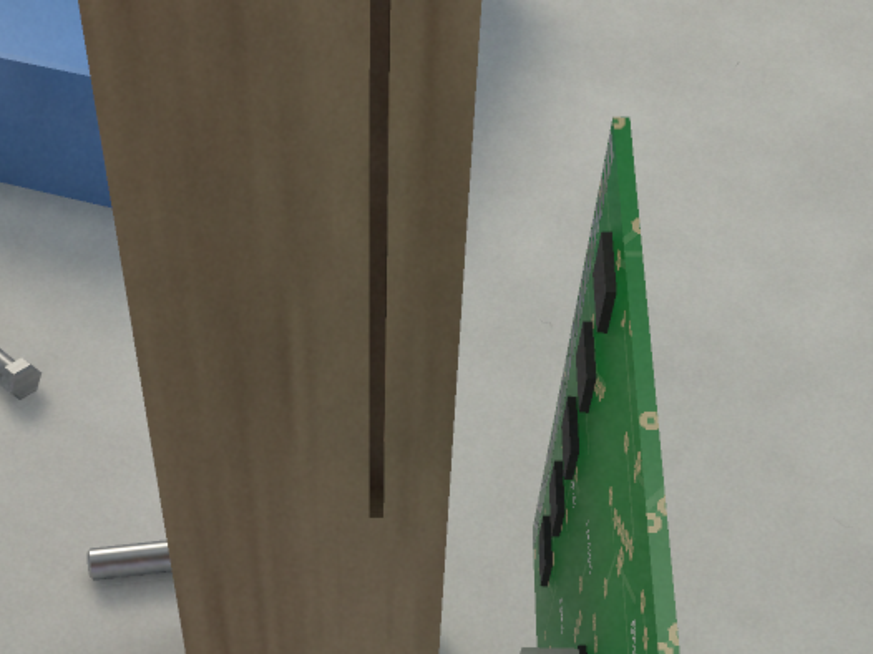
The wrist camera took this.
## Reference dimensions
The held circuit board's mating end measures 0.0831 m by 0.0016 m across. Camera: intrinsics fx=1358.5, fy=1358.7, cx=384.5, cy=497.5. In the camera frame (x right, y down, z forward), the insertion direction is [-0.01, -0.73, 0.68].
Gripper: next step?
Tilt the held circuit board's back end 3° right and 13° toward the camera, pivoting on its leading end. Move the held circuit board 23 mm left. Then push it straight in.
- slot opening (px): (377, 302)
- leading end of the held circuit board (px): (570, 367)
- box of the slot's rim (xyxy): [368, 8, 390, 511]
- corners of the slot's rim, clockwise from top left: (369, 8), (390, 8), (383, 511), (368, 511)
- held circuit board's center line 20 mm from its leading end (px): (578, 512)
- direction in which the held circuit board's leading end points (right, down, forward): [0.02, -0.87, 0.49]
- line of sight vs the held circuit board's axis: 55°
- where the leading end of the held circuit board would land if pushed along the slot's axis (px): (557, 285)
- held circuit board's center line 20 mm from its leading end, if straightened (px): (589, 487)
